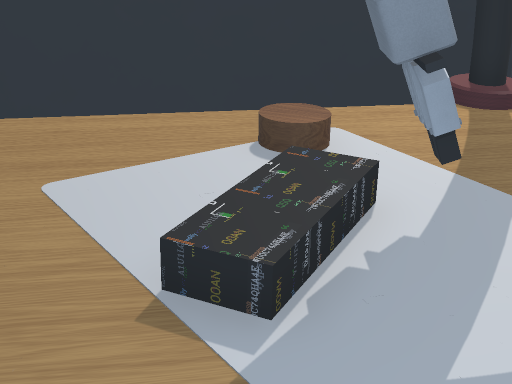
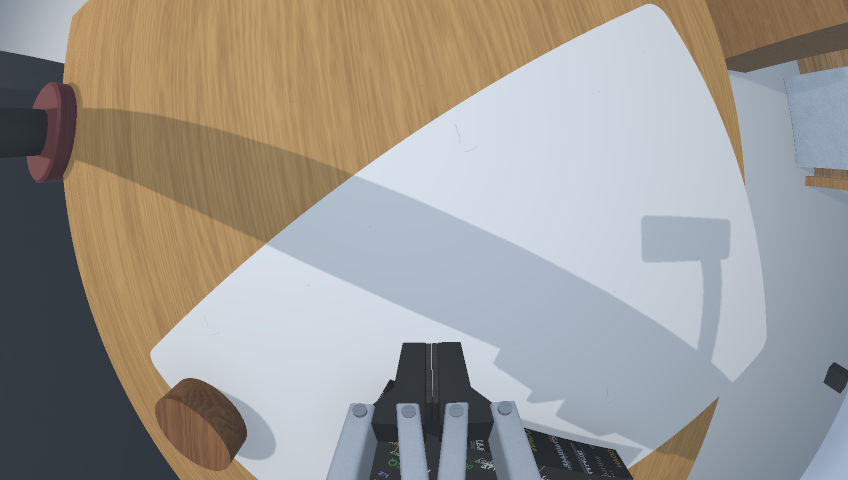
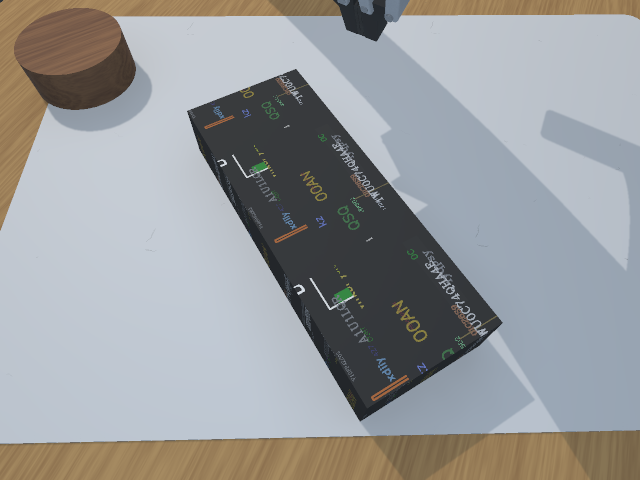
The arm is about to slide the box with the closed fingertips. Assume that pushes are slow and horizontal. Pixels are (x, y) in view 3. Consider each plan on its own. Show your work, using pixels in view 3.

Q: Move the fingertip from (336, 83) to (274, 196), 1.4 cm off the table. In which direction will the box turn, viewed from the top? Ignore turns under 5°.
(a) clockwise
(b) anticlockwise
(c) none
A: Center of mass: (323, 220)
Looking along the push, its line passes 3.2 cm right of the center of mass.
Pushing on the right turns it counterclockwise.
Answer: b

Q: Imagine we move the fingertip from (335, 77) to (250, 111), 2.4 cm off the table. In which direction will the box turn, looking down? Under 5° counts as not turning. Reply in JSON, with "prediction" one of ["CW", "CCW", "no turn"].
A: Center of mass: (323, 220)
Looking along the push, its line passes 8.5 cm right of the center of mass.
Pushing on the right turns it counterclockwise.
Answer: {"prediction": "CCW"}

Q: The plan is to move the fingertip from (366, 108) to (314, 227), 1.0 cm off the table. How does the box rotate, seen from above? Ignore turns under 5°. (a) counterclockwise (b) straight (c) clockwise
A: Center of mass: (323, 220)
Looking along the push, its line passes 0.4 cm right of the center of mass.
The fingertip meets that side 40° from head-on, so it slides along it, and the force ends up right of the center of mass.
That turns it counterclockwise.
Answer: a

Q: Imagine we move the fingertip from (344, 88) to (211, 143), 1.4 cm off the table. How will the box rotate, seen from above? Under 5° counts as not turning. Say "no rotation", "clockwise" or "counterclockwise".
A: Center of mass: (323, 220)
Looking along the push, its line passes 8.3 cm right of the center of mass.
Pushing on the right turns it counterclockwise.
Answer: counterclockwise

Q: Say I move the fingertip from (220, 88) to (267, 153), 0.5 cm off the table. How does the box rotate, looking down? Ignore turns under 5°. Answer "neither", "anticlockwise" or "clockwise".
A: Center of mass: (323, 220)
Looking along the push, its line passes 0.1 cm left of the center of mass.
That leaves almost no lever to turn it.
Answer: neither

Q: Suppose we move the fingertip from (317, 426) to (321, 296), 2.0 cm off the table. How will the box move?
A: Center of mass: (323, 220)
The line of the push goes through the center of mass.
The fingertip meets that side 58° from head-on, so it slides along it, and the force ends up right of the center of mass.
That turns it counterclockwise.
Answer: It slides, and turns counterclockwise by about 10° (seen from above).
